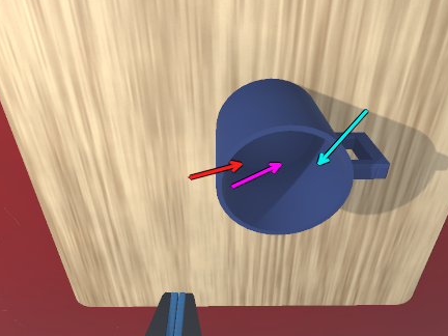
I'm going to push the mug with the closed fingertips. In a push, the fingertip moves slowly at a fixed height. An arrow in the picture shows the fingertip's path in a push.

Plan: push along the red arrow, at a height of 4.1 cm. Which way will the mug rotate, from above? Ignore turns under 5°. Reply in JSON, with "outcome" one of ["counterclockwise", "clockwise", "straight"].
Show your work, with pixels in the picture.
The push goes from (190, 177) to (240, 164).
In the picture, it goes mostly right.
The center of mass is at (280, 147). Projected to the push's height, it's at (283, 155).
The push's line passes through the center of mass.
Pushing right, through the center of mass, slides it with almost no turn.
Answer: {"outcome": "straight"}
